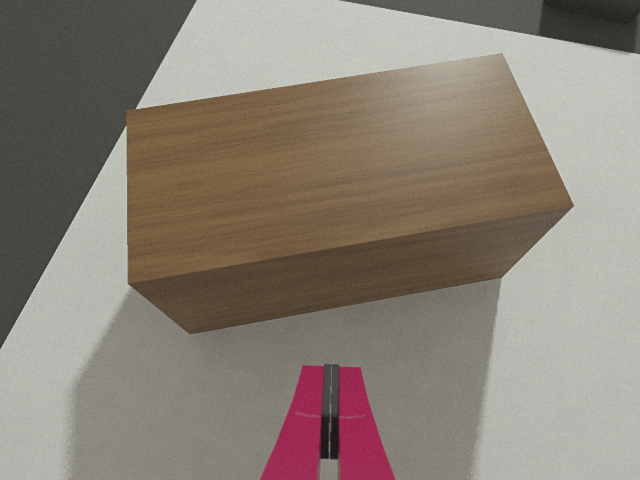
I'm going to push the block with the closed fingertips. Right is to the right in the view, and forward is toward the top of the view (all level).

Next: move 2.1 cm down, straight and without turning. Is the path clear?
Yes

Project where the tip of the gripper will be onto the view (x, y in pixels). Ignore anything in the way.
(330, 391)

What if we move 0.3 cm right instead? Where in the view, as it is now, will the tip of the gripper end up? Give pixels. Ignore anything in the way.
(343, 383)

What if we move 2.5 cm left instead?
(244, 384)
